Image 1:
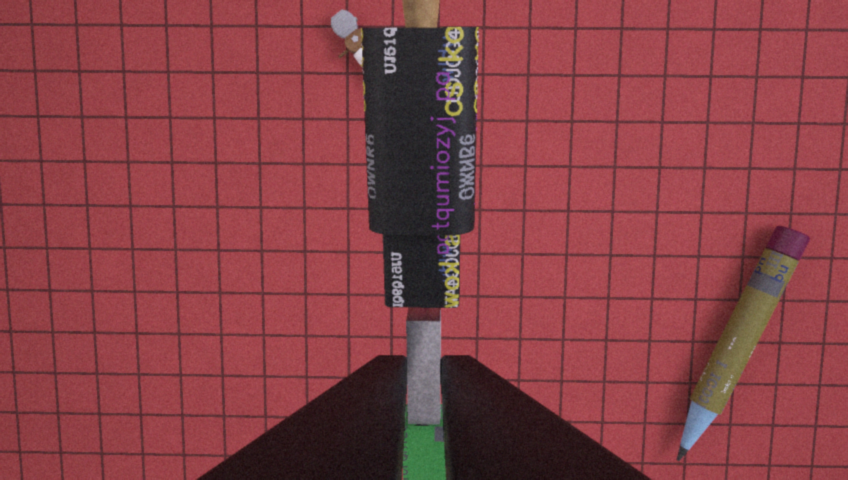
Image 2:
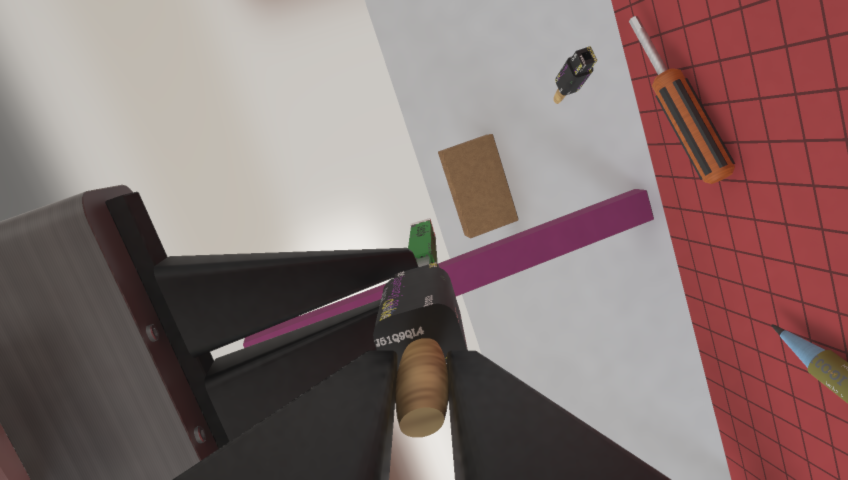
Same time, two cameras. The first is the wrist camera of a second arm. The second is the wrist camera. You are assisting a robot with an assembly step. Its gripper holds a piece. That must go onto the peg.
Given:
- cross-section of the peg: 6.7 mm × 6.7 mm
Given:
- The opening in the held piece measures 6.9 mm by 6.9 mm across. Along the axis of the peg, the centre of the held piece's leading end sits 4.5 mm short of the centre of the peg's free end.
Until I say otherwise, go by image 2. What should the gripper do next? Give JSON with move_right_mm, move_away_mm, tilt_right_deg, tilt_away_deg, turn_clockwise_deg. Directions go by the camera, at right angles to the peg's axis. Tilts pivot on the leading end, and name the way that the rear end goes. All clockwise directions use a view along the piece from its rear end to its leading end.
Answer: {"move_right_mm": 0.0, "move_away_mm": 0.0, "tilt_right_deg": 0, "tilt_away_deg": 0, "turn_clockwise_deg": 0}

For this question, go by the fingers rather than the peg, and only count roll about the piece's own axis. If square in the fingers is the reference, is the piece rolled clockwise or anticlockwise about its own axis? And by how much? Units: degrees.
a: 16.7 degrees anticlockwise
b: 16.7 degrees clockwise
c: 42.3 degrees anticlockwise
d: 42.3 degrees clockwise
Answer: a
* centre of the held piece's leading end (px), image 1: [423, 292]
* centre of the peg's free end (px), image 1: [423, 313]
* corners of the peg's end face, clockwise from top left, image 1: [408, 305], [440, 306], [440, 321], [406, 320]
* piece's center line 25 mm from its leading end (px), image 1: [422, 169]
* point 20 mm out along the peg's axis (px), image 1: [423, 218]
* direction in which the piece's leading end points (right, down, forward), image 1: [0.01, 0.94, 0.33]
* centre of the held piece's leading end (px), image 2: [422, 289]
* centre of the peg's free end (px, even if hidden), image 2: [422, 285]
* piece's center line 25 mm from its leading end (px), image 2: [422, 315]
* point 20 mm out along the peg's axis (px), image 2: [421, 304]
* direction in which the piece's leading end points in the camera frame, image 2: [0.00, -0.19, 0.98]
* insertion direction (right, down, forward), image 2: [0.00, -0.20, 0.98]
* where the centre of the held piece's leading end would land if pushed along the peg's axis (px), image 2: [422, 285]
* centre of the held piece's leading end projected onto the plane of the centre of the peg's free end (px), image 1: [423, 313]
